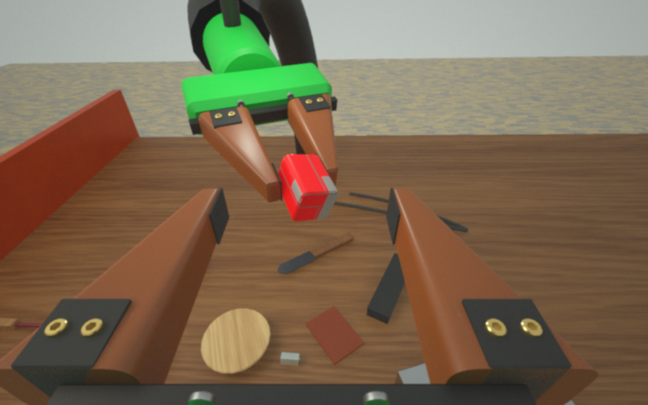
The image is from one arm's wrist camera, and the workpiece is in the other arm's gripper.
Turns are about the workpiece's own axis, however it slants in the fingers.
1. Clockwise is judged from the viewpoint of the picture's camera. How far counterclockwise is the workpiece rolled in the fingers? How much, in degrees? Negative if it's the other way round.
-15.6
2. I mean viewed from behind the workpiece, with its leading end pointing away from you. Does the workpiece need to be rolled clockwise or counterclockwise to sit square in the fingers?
Clockwise
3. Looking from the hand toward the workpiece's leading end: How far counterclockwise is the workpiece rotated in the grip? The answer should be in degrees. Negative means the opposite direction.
15.6
